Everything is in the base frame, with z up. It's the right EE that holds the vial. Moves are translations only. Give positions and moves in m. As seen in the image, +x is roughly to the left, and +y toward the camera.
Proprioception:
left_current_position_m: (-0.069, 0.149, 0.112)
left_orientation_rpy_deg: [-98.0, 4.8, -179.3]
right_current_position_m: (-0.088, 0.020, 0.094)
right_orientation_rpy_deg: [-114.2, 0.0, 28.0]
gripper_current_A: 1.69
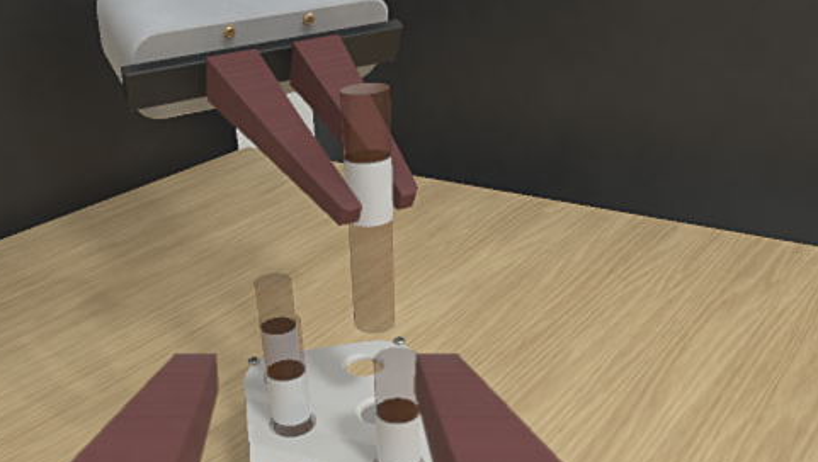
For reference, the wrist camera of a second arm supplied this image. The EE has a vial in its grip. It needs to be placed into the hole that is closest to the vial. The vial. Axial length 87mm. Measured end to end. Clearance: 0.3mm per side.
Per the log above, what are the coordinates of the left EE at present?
(-0.069, 0.149, 0.112)
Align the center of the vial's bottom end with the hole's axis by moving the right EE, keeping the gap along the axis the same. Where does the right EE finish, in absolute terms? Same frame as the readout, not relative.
(-0.088, 0.022, 0.094)
